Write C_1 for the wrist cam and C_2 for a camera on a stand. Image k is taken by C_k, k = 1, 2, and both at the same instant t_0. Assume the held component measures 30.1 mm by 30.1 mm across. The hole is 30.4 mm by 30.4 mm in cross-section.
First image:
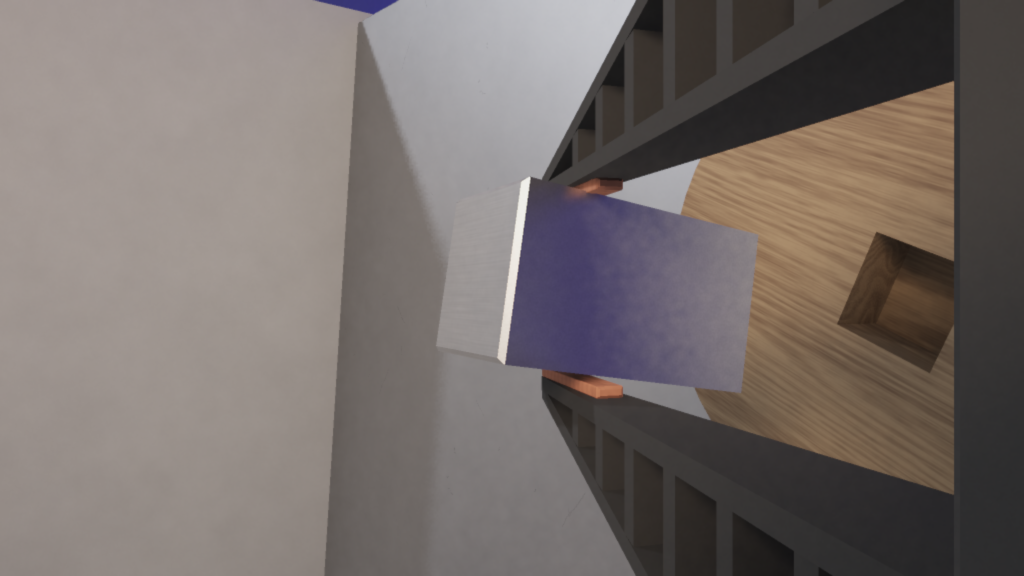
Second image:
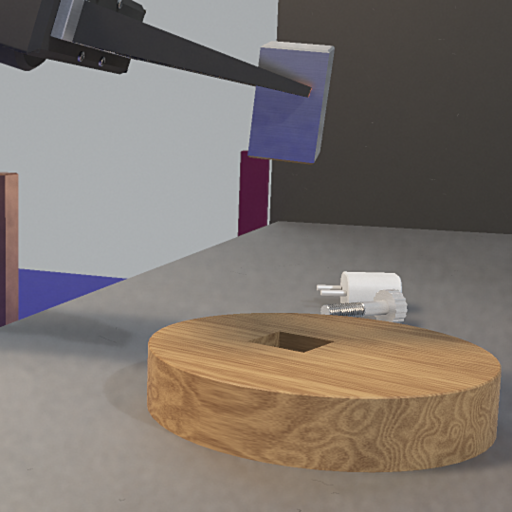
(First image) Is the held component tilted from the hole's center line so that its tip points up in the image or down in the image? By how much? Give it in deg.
7.9° down
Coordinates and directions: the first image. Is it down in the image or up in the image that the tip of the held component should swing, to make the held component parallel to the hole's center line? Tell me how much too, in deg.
7.9° up
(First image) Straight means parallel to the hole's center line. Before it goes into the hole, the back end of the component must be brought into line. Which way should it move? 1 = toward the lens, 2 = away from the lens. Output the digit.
1
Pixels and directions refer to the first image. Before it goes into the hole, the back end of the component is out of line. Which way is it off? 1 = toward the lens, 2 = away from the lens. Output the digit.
2
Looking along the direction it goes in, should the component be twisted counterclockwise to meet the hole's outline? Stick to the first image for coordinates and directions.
No.
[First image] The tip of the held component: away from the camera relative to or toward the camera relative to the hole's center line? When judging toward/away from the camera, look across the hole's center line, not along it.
Toward
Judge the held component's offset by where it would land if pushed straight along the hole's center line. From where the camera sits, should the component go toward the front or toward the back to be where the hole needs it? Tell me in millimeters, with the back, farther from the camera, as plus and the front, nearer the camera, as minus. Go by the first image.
+7.1 mm
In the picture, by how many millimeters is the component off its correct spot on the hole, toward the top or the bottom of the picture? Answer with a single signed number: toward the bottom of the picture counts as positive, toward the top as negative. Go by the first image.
+3.3 mm
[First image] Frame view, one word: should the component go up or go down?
up
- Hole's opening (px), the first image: (902, 300)
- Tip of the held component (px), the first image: (699, 311)
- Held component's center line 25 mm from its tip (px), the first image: (599, 293)
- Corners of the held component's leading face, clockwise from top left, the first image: (664, 249), (757, 240), (741, 387), (649, 372)
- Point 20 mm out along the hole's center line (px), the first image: (860, 299)
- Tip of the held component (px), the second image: (284, 155)
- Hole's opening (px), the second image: (291, 341)
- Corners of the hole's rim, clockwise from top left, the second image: (246, 341), (279, 331), (335, 341), (303, 352)
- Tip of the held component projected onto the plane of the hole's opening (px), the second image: (276, 338)
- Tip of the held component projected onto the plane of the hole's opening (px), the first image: (928, 311)
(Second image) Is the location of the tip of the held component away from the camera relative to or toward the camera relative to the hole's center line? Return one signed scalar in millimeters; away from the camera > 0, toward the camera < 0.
3.9
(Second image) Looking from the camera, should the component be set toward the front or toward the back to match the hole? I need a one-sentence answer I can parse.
It should be set toward the front.
